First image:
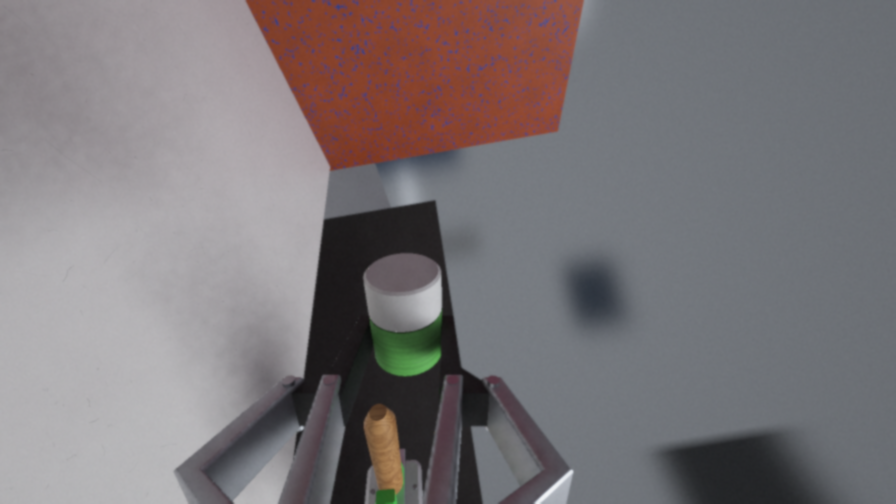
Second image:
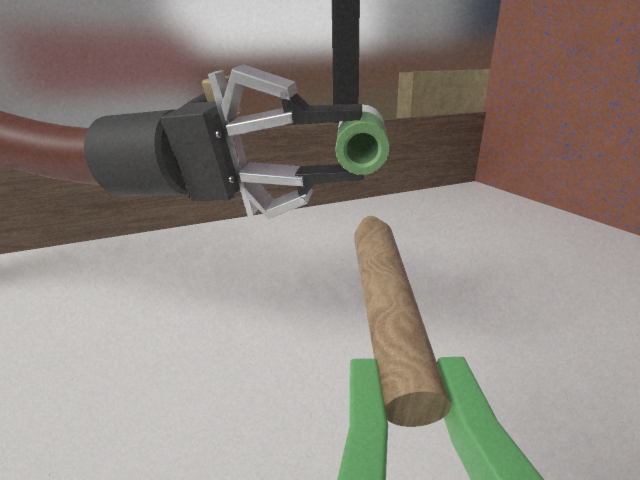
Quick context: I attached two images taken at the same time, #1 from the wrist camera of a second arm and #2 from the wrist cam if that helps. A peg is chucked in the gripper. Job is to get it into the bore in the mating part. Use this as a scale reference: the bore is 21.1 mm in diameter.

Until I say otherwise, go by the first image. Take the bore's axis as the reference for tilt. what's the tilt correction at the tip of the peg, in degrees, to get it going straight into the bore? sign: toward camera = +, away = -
-6°
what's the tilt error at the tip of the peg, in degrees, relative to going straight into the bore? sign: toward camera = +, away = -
+6°
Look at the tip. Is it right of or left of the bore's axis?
Left
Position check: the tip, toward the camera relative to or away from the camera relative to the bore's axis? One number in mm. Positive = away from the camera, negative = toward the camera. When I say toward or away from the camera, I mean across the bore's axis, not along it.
8
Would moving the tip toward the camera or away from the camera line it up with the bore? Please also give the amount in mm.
Toward, 8 mm
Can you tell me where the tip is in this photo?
(378, 412)
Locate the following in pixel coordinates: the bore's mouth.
(408, 349)
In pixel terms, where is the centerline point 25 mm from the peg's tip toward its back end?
(381, 432)
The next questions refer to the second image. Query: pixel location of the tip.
(370, 224)
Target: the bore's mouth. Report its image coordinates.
(362, 149)
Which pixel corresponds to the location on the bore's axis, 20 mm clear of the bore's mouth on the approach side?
(363, 161)
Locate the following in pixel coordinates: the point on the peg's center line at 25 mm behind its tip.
(376, 251)
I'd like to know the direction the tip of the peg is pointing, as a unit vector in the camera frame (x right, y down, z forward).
[-0.01, -0.58, 0.82]
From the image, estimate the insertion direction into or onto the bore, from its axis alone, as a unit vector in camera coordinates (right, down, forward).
[0.09, -0.56, 0.82]
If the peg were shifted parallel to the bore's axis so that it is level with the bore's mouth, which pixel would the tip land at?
(367, 181)
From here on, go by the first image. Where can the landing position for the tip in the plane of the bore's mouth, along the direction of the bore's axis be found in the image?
(366, 346)
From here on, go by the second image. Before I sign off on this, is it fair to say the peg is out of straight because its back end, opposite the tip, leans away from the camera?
Yes
